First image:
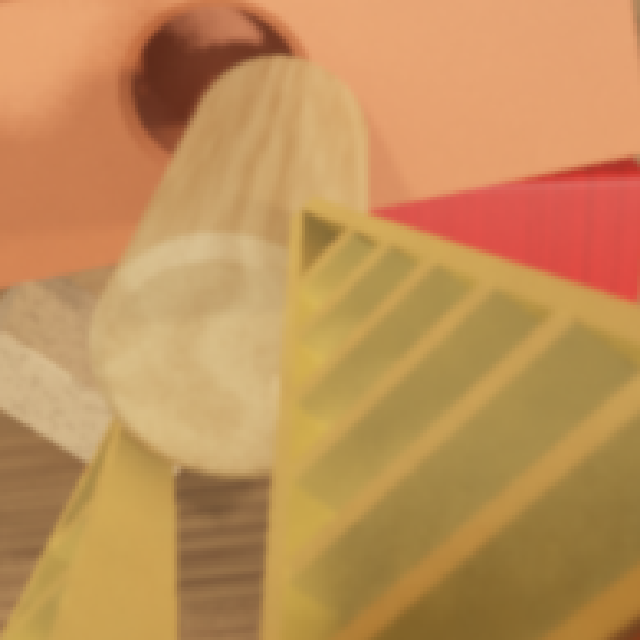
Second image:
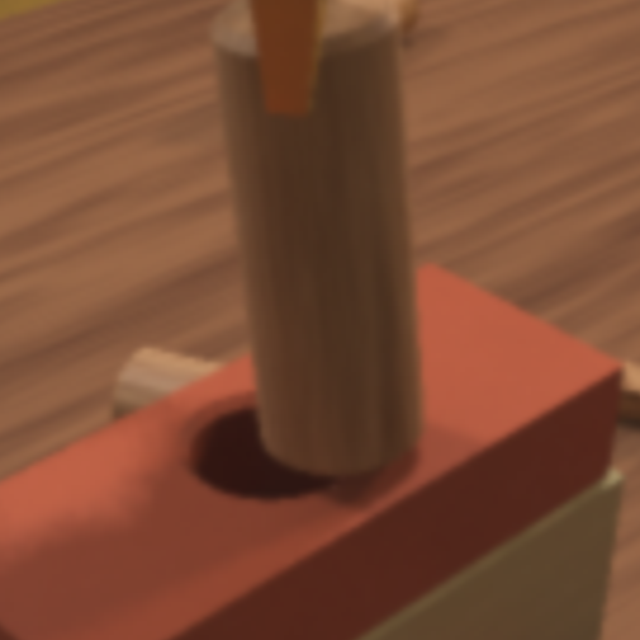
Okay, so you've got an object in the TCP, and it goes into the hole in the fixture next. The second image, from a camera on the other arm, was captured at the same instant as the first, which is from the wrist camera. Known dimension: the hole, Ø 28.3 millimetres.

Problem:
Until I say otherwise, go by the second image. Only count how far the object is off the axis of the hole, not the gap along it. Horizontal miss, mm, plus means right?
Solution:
12.5 mm
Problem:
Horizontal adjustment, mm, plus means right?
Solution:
-12.5 mm
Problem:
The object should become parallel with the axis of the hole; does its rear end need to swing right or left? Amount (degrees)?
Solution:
right, 6°
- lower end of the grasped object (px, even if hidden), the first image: [280, 137]
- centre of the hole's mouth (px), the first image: [215, 93]
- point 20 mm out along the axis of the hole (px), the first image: [209, 135]
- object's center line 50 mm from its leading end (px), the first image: [249, 257]
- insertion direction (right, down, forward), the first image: [0.13, -0.39, 0.91]
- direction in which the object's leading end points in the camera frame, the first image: [0.21, -0.33, 0.92]
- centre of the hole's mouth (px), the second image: [270, 442]
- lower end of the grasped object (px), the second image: [344, 434]
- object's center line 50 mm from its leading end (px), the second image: [319, 176]
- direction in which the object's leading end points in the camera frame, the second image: [0.05, 0.74, 0.67]
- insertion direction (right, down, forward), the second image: [-0.05, 0.74, 0.67]
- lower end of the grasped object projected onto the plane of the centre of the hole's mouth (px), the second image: [343, 445]
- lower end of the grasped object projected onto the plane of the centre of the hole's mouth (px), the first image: [280, 132]
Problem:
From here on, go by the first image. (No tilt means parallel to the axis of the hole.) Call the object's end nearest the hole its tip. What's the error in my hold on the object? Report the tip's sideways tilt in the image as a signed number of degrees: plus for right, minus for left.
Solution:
5°
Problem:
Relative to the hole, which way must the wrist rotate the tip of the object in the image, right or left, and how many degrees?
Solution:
Left, 5 degrees
